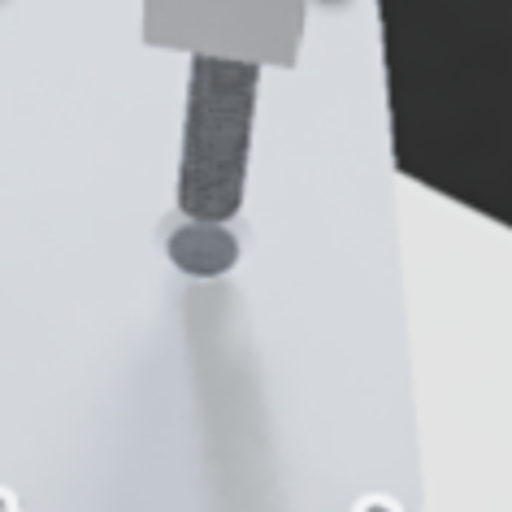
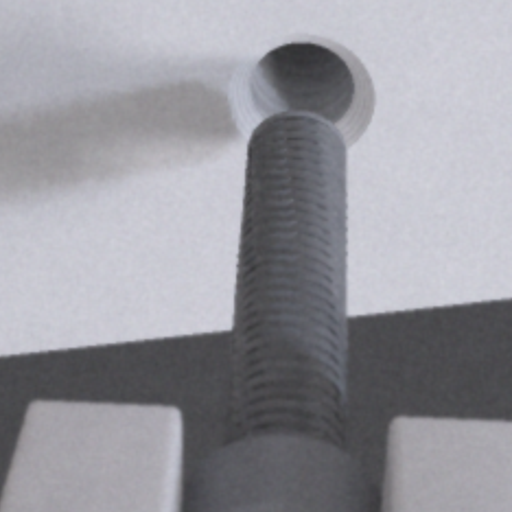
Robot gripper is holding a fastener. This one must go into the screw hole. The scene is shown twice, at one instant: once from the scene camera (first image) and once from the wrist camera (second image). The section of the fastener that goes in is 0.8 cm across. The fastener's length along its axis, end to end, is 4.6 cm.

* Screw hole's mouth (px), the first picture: (204, 239)
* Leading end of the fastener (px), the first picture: (209, 199)
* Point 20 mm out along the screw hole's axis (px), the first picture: (216, 125)
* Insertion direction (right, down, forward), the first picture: [0.04, 0.67, 0.74]
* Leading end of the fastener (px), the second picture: (297, 150)
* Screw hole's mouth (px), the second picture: (301, 99)
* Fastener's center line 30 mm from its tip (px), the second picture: (286, 405)
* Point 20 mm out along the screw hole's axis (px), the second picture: (295, 245)
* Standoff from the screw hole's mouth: 7 mm
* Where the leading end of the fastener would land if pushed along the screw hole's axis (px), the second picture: (299, 100)
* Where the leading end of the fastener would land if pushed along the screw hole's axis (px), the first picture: (204, 241)
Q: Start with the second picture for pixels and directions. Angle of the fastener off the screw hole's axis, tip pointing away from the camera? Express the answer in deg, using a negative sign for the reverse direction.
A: 0
